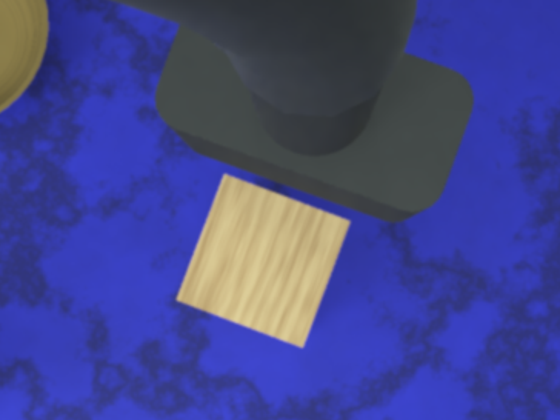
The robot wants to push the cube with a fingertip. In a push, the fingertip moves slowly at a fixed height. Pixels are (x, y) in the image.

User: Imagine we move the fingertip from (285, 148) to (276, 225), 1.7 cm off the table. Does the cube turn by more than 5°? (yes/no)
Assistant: no

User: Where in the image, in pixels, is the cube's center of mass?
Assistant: (268, 261)

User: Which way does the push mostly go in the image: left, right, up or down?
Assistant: down
